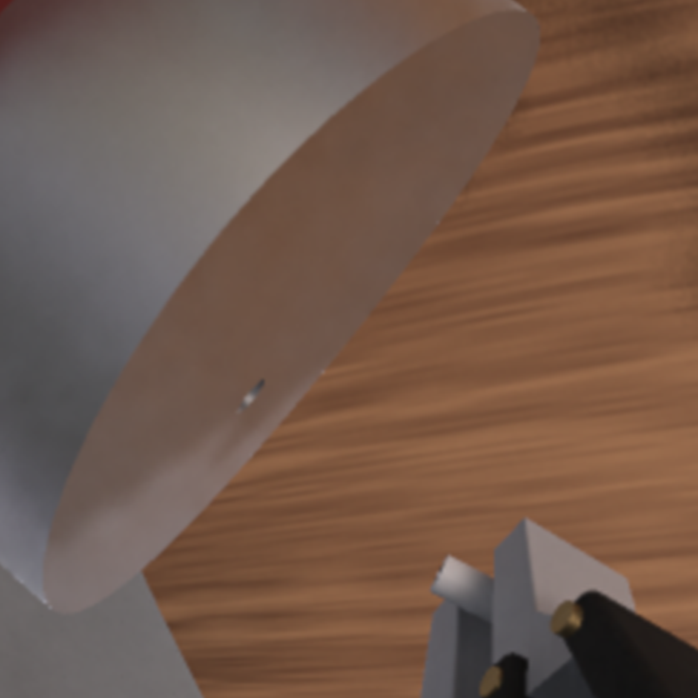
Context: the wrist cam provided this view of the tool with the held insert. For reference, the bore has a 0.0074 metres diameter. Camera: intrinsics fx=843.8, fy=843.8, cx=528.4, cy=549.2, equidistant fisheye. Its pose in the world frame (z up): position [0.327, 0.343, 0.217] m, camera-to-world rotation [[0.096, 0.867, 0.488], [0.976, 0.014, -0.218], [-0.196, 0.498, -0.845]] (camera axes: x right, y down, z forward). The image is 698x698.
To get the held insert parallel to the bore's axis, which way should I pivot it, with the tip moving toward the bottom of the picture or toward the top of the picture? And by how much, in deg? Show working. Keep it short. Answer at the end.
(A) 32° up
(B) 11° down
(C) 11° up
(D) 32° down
Tip at (439, 573)
10 mm back along its center line: (491, 600)
If it were straight, that would be at (485, 609)
The difference has a component of 11.1 px toward the top of the picture
At about 5.92 px/mm, that's 11.1 / 5.92 = 1.9 mm
Its tail end leans asin(1.9 / 10) = 11° that way, so its tip points toward the bottom of the picture
Answer: C
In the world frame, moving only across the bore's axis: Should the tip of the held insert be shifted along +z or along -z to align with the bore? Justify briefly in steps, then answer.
Move toward the bottom of the picture ≈ -3.7 mm, along [0.59, -0.57, 0.57]
Move to the far side ≈ 6.4 mm, along [0.41, -0.40, -0.82]
z: -3.7 × 0.57 + 6.4 × -0.82 = -7.4 mm
Answer: -z
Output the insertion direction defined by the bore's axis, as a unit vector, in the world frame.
[-0.70, -0.72, 0.00]
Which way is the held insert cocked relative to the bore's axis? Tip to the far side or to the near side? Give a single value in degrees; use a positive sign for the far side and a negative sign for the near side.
3
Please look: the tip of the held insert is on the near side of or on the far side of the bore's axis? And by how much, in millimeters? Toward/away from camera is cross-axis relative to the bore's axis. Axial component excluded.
Can't tell exactly from this view: probably between 14.0 mm to the near side and 2.0 mm to the near side. I'd look again from closer, or from another side.
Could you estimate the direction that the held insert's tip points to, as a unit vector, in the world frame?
[-0.55, -0.83, 0.07]
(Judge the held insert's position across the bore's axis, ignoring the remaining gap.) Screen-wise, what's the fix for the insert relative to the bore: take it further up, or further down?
Take it further up on the screen.
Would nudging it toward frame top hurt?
No
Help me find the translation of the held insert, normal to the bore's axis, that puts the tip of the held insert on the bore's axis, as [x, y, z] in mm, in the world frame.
[0.5, -0.5, -7.4]
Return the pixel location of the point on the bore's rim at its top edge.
(264, 379)
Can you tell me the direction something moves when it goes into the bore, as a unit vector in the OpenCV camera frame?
[-0.77, -0.62, -0.18]
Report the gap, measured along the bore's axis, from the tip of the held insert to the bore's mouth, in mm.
44.3 mm
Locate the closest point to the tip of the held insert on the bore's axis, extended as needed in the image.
(448, 553)
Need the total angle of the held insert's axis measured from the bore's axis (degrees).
11°
